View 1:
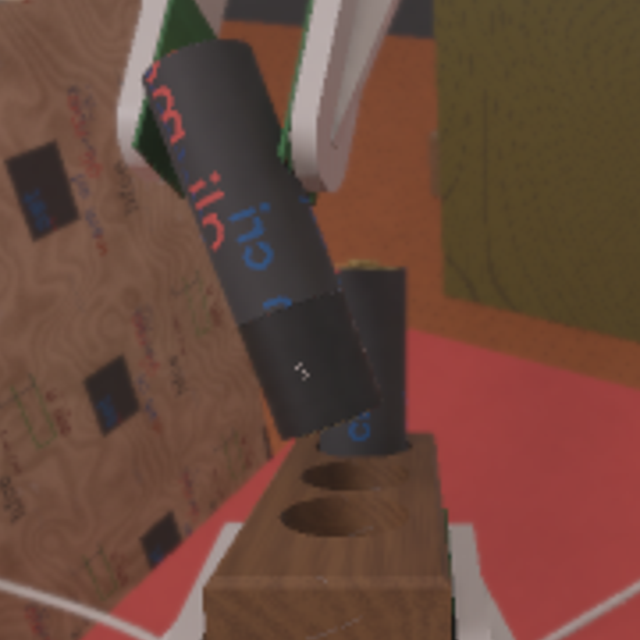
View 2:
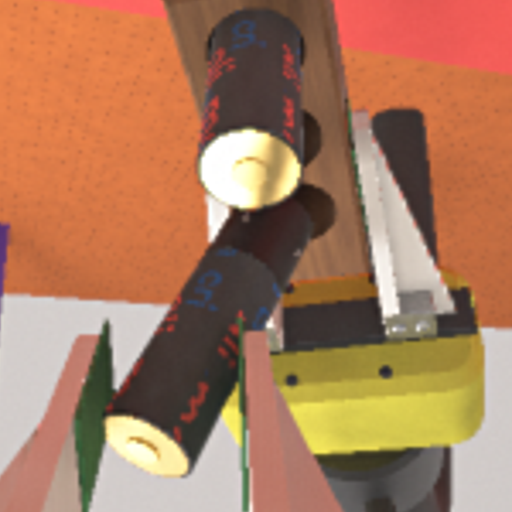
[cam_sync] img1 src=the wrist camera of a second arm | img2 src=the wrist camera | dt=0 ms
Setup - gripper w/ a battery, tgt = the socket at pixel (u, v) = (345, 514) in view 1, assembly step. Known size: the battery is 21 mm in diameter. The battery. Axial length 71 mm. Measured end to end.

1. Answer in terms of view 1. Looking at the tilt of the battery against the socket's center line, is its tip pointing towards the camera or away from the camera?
towards

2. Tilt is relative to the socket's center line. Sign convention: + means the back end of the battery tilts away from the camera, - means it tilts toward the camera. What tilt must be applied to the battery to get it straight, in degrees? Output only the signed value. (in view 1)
-6.1

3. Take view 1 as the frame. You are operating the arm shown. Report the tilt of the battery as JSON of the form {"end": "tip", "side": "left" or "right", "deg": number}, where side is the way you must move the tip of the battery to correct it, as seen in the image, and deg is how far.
{"end": "tip", "side": "left", "deg": 20.0}

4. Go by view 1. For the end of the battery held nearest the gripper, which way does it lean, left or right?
left

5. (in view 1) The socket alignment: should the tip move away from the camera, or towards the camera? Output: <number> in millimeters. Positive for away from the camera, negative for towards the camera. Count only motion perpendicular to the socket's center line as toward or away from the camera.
-12.5

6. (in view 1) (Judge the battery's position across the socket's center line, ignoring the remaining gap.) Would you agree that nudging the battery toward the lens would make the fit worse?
No
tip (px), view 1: (333, 421)
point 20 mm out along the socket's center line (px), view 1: (344, 405)
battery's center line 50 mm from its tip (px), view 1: (237, 170)
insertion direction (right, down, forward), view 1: [-0.01, 0.99, 0.17]
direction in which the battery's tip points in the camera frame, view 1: [0.34, 0.93, 0.10]
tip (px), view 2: (274, 219)
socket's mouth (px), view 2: (294, 213)
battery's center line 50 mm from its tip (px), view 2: (188, 369)
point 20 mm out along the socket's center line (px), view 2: (295, 266)
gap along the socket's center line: 14.5 mm
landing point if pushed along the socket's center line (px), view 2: (274, 182)
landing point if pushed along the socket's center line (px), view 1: (334, 494)

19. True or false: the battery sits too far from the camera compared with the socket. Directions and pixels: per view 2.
False

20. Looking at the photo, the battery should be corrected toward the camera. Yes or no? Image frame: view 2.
No
